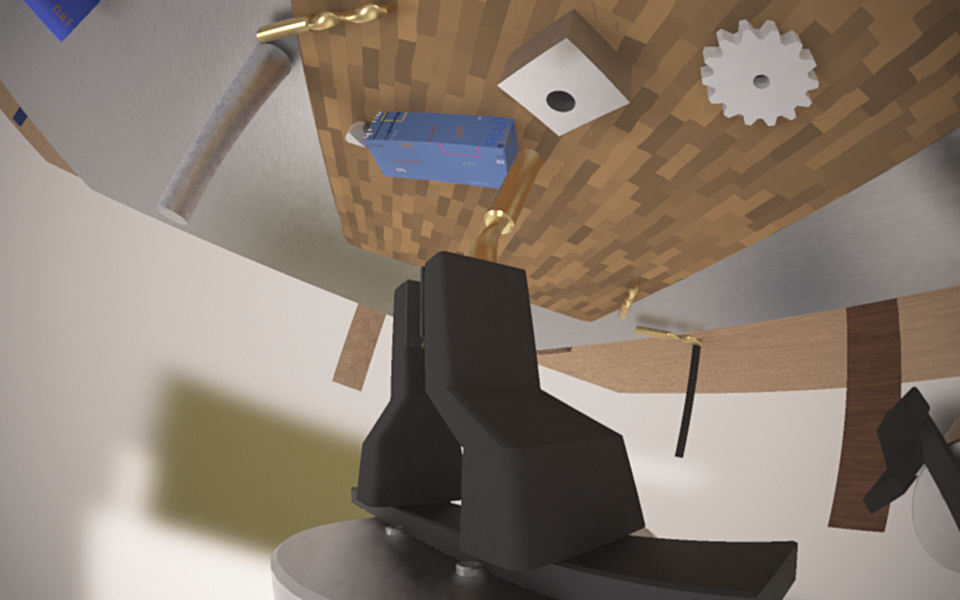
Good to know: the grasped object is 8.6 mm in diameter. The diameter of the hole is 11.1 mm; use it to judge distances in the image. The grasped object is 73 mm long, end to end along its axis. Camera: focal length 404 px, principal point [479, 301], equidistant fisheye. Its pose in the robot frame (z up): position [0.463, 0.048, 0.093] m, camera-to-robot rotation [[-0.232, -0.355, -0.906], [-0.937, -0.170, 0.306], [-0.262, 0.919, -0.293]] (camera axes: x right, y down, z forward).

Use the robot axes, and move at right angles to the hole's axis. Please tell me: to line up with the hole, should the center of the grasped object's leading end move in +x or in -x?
-x

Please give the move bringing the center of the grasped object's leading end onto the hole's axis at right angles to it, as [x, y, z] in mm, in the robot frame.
[-2.2, -5.0, 0.0]

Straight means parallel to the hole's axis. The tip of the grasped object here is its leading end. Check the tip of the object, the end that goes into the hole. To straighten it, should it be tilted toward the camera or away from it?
Toward the camera

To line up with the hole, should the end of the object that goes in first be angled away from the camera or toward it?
toward

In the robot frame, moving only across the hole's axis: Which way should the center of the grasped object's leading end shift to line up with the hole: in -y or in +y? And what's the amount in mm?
-y, 5.0 mm

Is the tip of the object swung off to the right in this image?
Yes.

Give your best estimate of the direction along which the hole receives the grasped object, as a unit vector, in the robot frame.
[0.00, 0.00, -1.00]

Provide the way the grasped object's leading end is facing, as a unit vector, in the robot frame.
[-0.28, -0.03, -0.96]
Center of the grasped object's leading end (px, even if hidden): [530, 158]
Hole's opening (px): [560, 101]
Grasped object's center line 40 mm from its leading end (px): [488, 243]
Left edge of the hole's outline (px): [546, 97]
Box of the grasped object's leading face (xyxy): [520, 149, 540, 167]
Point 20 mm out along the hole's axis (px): [551, 139]

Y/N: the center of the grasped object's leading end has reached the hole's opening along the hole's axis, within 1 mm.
No
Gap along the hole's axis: 31.2 mm
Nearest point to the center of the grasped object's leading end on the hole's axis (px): [546, 164]
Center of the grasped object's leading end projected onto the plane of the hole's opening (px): [546, 96]
